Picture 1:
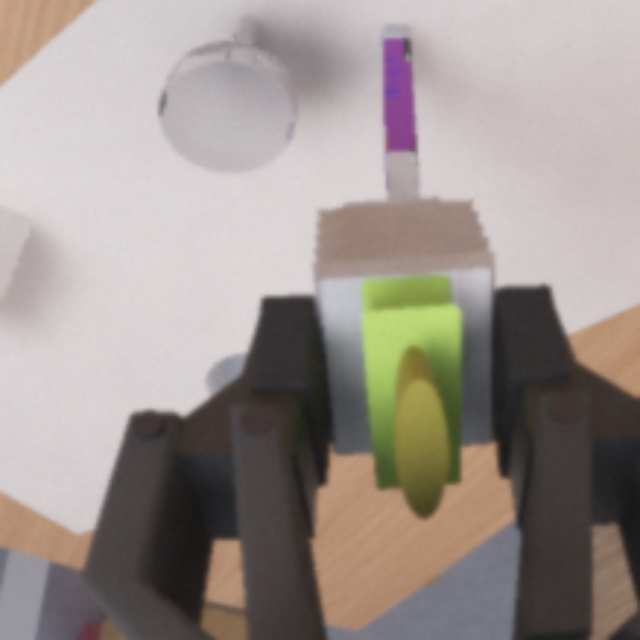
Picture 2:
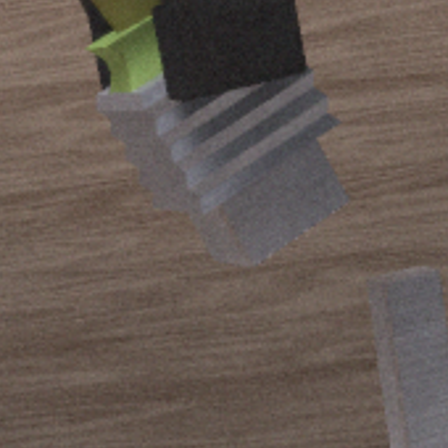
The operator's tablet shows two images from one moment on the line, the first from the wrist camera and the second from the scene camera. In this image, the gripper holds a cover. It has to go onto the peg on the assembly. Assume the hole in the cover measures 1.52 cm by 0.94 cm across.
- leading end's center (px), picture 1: (395, 259)
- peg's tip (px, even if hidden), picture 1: (407, 296)
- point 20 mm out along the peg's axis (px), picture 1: (409, 362)
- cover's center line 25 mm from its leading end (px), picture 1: (403, 316)
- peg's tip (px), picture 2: (402, 274)
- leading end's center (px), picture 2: (281, 231)
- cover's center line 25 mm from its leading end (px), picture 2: (223, 127)
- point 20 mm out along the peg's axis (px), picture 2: (389, 182)
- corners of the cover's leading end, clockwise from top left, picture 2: (212, 261), (308, 195), (352, 200), (252, 269)
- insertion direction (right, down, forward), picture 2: [0.16, 0.98, 0.11]
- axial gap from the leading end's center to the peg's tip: 15.3 mm
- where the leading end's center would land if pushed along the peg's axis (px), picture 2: (292, 303)
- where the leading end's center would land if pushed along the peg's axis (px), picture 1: (394, 209)

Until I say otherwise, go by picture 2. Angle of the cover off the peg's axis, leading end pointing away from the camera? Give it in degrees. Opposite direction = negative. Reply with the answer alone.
7

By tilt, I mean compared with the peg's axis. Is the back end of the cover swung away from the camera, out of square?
No

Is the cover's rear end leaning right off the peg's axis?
no

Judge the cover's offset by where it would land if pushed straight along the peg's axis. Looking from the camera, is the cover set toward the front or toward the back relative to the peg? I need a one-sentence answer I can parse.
It is set toward the front.

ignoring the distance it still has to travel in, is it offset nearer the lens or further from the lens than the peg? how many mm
nearer the lens, 14.0 mm

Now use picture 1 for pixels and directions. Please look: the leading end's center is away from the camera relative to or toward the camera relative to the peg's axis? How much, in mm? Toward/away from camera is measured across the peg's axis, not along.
toward, 27.2 mm
